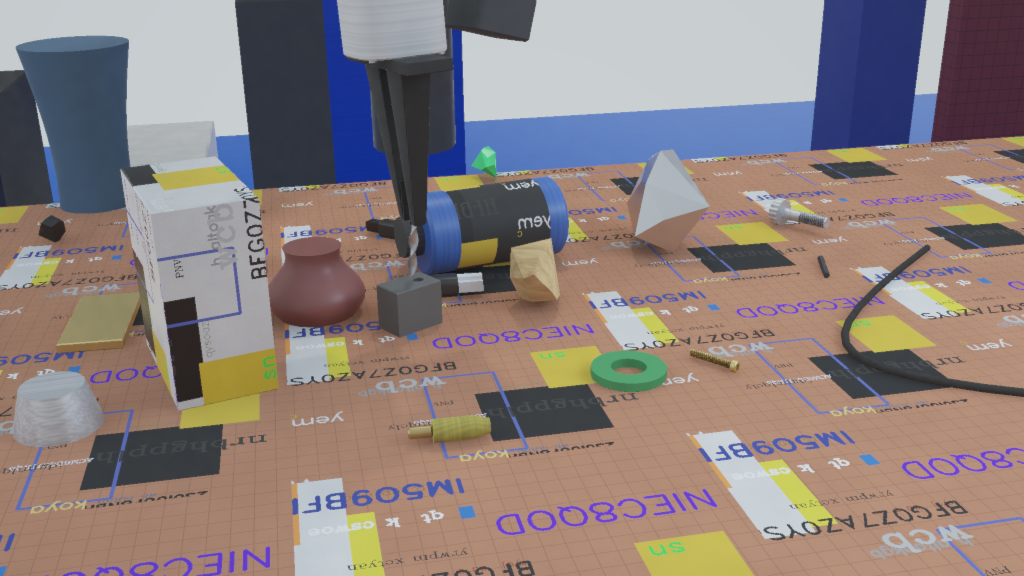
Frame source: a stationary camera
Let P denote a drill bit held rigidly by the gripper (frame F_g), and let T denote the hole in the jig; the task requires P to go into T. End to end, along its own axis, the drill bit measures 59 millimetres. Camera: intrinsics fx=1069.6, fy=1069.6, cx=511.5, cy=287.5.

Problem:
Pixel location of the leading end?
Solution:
(411, 275)
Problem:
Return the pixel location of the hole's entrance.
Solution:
(417, 279)
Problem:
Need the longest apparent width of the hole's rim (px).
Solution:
11 px
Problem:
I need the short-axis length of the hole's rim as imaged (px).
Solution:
4 px
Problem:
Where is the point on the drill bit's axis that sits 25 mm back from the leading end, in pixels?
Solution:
(413, 234)
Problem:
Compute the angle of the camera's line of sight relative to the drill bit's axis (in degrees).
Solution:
65°
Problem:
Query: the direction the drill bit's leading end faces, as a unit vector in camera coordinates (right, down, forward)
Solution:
[-0.08, 0.90, 0.42]
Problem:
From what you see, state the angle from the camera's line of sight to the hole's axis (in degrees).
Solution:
69°
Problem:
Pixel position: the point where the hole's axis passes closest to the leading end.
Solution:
(417, 274)
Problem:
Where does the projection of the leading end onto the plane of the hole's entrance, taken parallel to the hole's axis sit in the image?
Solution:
(411, 280)
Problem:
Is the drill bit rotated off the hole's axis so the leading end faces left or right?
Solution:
Left
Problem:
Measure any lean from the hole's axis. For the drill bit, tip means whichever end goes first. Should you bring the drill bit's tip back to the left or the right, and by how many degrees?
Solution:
The right, 5°
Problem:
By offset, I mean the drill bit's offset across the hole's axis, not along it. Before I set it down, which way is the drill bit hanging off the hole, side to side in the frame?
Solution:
Left
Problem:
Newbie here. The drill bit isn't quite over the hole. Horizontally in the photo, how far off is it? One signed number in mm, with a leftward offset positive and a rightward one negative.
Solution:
+3 mm
